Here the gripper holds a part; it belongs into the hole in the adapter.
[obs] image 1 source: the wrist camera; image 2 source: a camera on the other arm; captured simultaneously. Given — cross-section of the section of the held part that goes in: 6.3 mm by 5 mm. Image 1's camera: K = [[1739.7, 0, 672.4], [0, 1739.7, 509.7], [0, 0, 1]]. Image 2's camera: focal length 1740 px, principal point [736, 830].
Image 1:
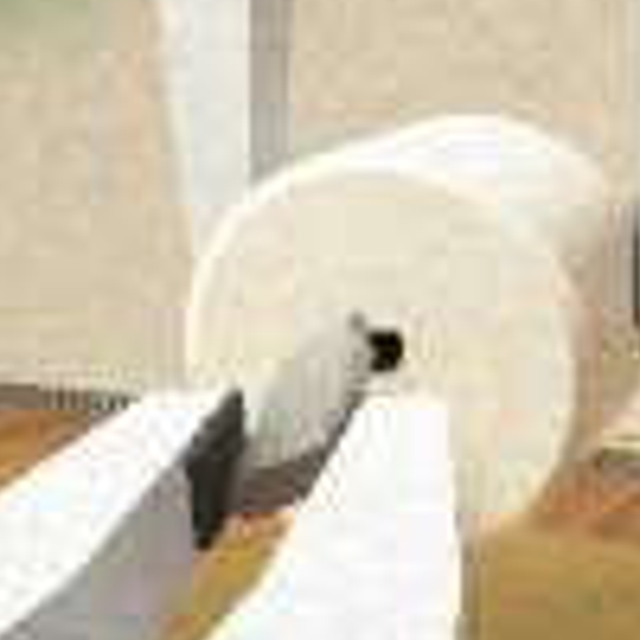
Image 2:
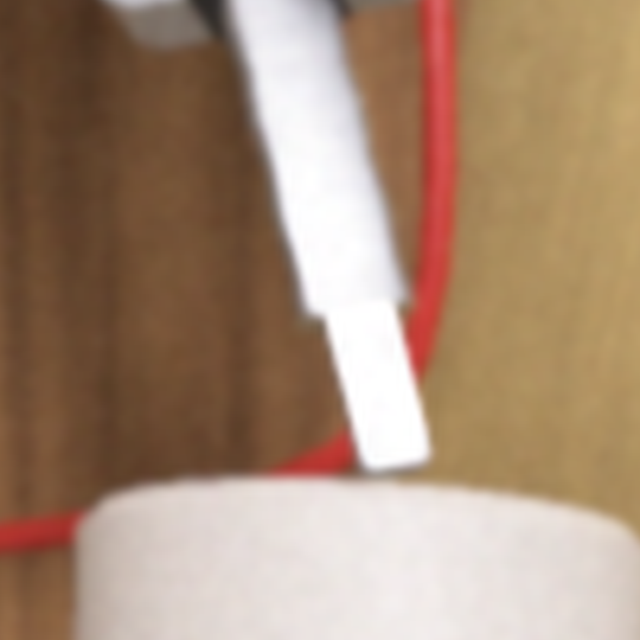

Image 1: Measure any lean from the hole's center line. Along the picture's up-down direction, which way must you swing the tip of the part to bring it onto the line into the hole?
Downward
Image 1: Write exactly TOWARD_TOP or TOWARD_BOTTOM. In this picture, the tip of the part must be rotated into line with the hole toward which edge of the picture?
TOWARD_BOTTOM
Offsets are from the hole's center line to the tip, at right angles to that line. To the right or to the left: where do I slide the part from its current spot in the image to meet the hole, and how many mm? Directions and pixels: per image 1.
To the right, 3.0 mm
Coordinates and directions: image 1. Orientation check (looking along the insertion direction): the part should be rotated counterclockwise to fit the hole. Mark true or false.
False
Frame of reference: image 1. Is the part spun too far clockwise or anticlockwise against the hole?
anticlockwise
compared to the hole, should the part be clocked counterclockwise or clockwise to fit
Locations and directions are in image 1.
clockwise
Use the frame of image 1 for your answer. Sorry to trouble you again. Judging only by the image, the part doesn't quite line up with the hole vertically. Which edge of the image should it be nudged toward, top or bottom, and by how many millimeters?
Bottom, 3.1 mm
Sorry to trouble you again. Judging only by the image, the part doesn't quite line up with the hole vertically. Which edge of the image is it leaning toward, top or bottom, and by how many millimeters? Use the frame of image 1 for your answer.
Top, 3.1 mm
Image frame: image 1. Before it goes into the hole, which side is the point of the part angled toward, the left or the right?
It's angled toward the left.
